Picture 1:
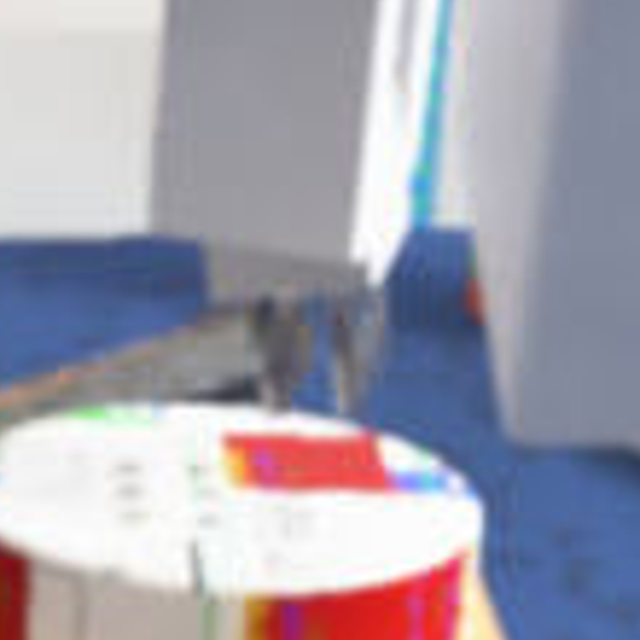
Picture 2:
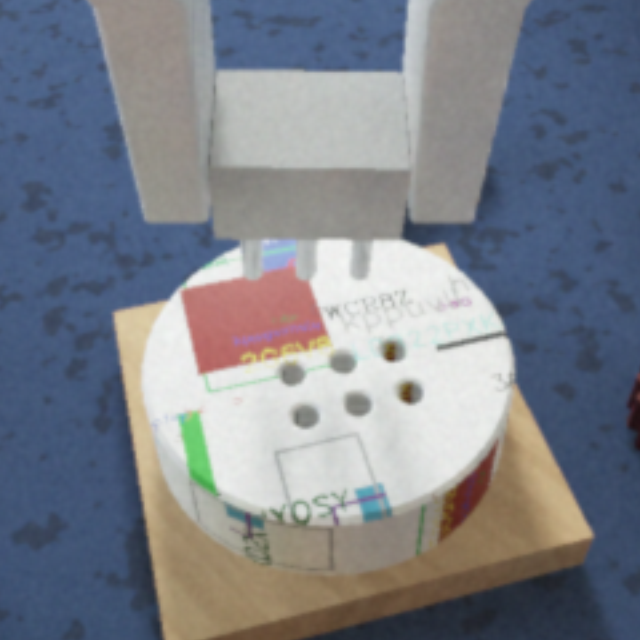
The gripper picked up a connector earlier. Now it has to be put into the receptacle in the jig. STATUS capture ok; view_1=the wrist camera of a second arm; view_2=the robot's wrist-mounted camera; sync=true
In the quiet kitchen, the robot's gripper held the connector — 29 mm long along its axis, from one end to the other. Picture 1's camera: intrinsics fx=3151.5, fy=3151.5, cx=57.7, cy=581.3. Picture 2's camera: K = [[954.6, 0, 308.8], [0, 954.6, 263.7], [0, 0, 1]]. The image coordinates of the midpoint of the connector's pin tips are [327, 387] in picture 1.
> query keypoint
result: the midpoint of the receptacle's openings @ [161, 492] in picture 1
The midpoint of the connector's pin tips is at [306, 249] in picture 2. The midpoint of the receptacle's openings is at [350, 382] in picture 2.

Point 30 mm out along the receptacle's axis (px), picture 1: [175, 222]

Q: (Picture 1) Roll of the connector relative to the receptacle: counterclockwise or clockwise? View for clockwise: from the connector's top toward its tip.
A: Clockwise

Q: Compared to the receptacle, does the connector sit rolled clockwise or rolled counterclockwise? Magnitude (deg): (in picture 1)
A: Clockwise, 15°

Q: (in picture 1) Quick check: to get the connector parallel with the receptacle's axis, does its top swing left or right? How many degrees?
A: Right, 10°

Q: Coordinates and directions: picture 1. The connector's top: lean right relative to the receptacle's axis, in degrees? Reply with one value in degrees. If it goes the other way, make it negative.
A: -10
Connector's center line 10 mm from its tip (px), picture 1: [317, 299]
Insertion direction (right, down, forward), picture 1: [-0.04, 0.93, 0.36]

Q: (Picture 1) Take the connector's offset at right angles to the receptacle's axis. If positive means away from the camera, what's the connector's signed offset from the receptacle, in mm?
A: +3.6 mm

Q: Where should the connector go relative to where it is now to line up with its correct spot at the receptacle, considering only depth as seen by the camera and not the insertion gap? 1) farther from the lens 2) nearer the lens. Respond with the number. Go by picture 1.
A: 2
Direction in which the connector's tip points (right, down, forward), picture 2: [-0.02, 0.56, 0.83]
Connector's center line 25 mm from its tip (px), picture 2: [309, 141]
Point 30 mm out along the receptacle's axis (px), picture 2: [352, 239]
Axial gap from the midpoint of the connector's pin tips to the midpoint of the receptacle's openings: 11.7 mm
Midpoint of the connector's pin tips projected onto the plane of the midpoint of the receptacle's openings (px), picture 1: [320, 490]
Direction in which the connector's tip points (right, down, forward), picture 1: [0.14, 0.92, 0.36]
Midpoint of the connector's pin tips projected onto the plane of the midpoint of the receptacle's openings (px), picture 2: [308, 301]

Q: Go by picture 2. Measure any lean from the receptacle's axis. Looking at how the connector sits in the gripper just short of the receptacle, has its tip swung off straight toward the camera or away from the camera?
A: Its tip has swung 10° away from the camera.

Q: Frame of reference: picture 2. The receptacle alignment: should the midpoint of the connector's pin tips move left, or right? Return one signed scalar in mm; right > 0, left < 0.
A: 6.4

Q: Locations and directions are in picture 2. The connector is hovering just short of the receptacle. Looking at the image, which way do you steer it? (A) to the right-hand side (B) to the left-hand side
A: A

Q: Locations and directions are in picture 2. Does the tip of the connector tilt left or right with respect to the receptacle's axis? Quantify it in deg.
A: Left, 3°

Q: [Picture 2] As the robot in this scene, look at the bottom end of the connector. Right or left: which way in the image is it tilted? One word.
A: left

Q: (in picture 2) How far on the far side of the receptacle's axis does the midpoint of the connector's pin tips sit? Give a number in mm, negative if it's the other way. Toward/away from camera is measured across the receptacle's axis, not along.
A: 16.3

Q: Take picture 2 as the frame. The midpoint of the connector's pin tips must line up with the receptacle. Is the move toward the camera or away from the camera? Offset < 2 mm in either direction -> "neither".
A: Toward
